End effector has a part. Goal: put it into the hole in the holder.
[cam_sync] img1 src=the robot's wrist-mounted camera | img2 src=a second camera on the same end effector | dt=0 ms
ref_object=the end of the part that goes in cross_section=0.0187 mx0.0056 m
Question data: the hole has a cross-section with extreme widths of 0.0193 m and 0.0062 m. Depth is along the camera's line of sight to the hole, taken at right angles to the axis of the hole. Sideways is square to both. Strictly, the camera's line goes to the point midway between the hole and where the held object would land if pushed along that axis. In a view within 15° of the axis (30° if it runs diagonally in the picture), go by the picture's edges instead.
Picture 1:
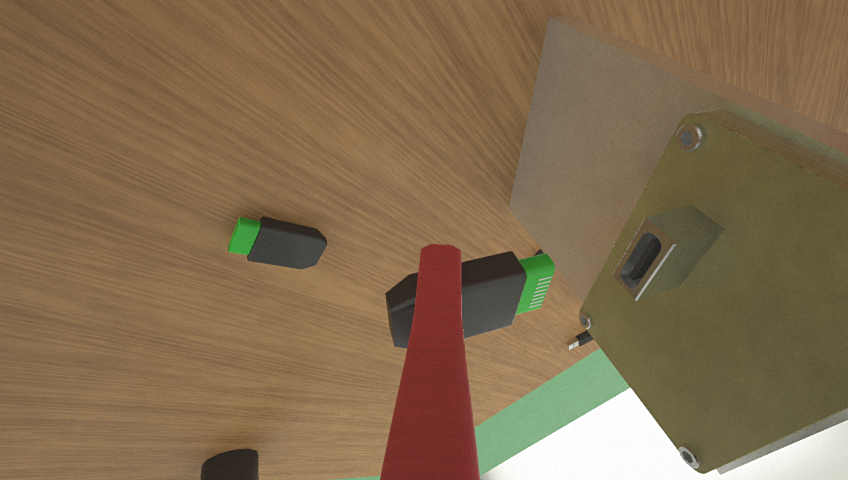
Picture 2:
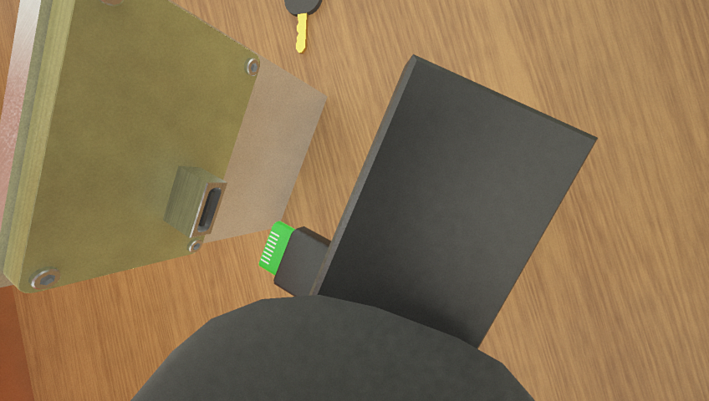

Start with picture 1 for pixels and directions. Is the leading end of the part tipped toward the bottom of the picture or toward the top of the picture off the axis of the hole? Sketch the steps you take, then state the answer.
Leading end at [542, 282]
30 mm back along its center line: [431, 310]
If it were straight, that would be at [432, 314]
The difference has a component of 4.5 px toward the top of the picture
At about 4.26 px/mm, that's 4.5 / 4.26 = 1.1 mm
Its tail end leans asin(1.1 / 30) = 2° that way, so its leading end points toward the bottom of the picture
=> down

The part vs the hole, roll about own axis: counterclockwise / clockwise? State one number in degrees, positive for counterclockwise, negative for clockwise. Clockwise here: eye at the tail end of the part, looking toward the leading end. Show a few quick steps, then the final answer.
Across its leading end, its midline runs from [536, 274] to [547, 290]
Matched to the hole, that would run from [536, 274] to [547, 290]
So it's rolled about 0°
=> 0

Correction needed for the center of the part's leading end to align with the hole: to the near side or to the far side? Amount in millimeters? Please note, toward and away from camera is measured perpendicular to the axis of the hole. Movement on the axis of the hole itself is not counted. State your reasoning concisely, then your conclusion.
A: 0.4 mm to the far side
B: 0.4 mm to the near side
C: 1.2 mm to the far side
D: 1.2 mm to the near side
Picture 1: leading end at [542, 282], hole at [639, 261]
Picture 2: leading end at [269, 243], hole at [209, 210]
Let g be the gap along the axis, d the offset away from picture 1's camera, and s the offset downward in picture 1
s ≈ -2.2 mm
In picture 1 it looks 22.2 mm out along the axis: 0.74 g + 0.67 d + 0.01 s = 22.2
In picture 2 it looks -1.1 mm across the axis (down is positive): -1.0 d - 0.05 s = -1.1
Solving: g = 28.9 mm, d = 1.2 mm
=> D

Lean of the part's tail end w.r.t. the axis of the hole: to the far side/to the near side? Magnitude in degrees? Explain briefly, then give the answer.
If it were straight, the part would be seen about 61° from end-on
It's seen about 62° from end-on
Its tail end leans 62 - 61 = 1° to the far side, so its leading end points to the near side
=> 1° to the far side

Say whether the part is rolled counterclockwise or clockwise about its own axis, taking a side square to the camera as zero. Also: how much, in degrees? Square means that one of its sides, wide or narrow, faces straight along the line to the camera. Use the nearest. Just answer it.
33° counterclockwise

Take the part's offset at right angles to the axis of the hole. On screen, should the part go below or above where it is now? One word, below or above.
below

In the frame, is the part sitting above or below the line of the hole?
Above
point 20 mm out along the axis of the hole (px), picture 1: [576, 280]
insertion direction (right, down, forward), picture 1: [0.95, -0.23, 0.23]
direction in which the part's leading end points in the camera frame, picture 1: [0.96, -0.20, 0.20]
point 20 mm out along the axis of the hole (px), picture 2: [247, 233]
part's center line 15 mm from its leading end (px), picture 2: [302, 262]
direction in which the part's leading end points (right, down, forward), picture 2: [-0.87, -0.42, 0.27]
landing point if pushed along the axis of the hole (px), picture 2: [214, 209]
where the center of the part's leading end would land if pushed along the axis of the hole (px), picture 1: [632, 255]
